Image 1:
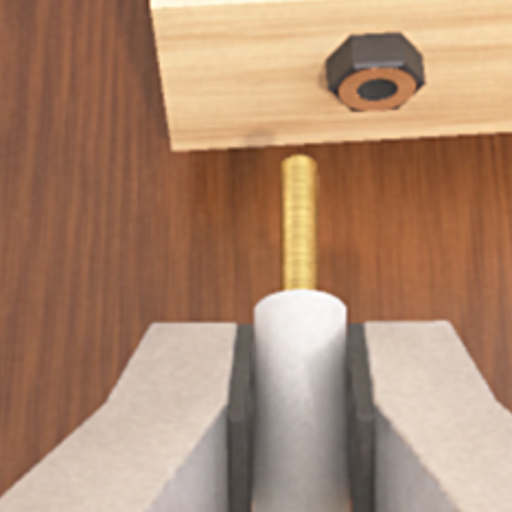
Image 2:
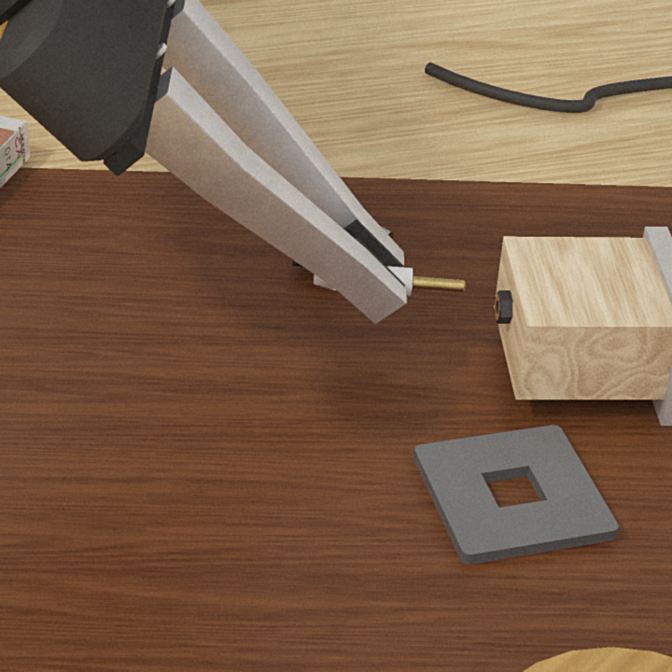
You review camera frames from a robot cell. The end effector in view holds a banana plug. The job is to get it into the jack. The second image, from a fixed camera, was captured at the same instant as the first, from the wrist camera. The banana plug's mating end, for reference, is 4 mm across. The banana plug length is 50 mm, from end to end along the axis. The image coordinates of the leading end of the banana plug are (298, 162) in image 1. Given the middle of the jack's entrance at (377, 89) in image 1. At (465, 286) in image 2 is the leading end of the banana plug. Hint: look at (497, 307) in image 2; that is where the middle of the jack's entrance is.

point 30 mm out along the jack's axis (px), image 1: (403, 337)
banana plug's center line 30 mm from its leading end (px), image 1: (300, 422)
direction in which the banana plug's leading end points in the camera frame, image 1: [0.00, -0.86, 0.51]
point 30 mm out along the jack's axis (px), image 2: (406, 306)
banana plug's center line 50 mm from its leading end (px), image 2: (314, 274)
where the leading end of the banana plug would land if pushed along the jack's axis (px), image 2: (493, 286)
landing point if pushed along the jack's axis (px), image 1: (293, 86)

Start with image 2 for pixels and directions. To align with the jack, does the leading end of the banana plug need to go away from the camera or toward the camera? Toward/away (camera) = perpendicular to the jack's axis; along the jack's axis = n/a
toward

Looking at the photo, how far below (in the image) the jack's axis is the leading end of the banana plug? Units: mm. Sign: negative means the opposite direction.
-6.8

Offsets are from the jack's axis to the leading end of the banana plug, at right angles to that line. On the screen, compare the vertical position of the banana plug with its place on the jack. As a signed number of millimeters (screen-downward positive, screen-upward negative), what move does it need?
+6.8 mm

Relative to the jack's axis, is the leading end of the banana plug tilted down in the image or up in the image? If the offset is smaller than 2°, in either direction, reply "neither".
down

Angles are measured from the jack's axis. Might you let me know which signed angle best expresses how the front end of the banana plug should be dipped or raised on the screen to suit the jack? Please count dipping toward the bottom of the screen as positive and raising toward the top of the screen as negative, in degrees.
-4°

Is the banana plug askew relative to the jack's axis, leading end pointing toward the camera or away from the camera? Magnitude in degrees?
toward, 1°
